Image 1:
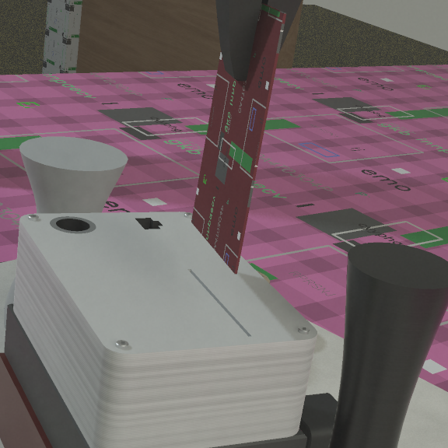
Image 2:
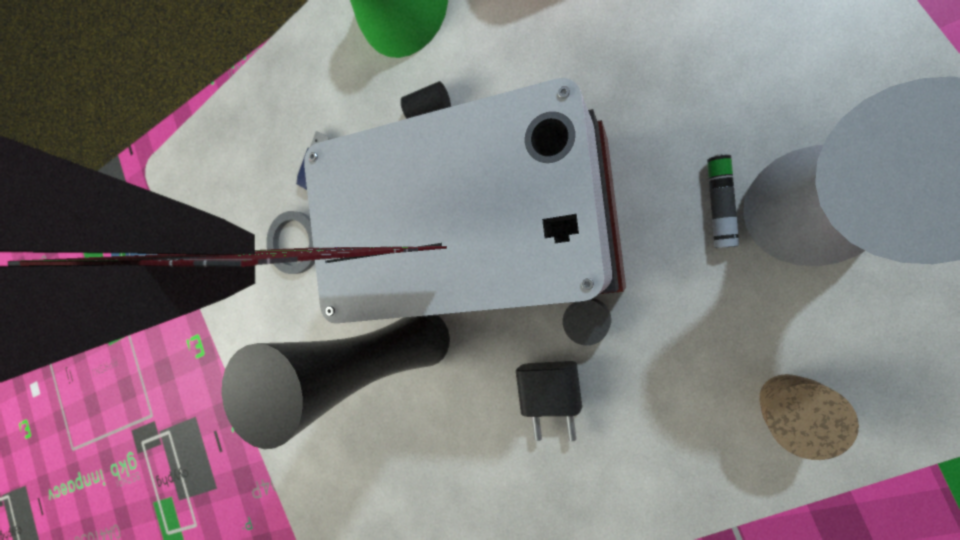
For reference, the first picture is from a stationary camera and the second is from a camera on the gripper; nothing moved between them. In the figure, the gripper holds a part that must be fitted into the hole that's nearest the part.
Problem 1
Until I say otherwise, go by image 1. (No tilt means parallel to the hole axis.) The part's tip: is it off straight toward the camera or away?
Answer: Toward, by 5°.
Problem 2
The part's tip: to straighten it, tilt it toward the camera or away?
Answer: Away, by 5°.
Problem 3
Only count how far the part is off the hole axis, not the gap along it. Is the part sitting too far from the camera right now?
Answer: Yes
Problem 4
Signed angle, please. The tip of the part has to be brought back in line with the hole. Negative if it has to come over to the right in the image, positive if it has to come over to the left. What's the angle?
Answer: -2°
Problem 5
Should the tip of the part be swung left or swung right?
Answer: It should be swung right.
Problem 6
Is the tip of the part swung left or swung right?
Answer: It's swung left.
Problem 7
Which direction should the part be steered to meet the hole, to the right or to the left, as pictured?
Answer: It should be steered to the right.
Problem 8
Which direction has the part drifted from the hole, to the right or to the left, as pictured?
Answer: It has drifted to the left.
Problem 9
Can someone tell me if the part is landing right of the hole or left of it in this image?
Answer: It's landing left of it.
